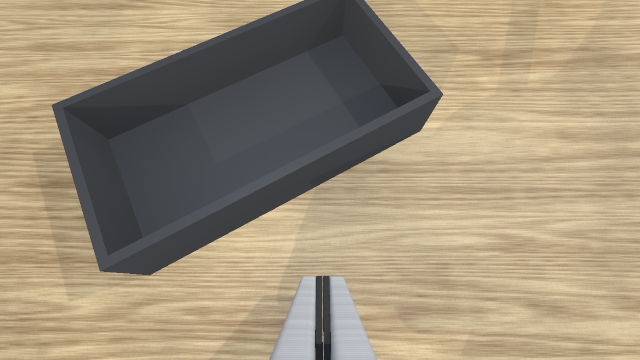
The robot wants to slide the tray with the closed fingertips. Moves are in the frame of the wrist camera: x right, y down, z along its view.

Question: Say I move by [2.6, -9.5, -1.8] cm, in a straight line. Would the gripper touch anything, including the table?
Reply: No
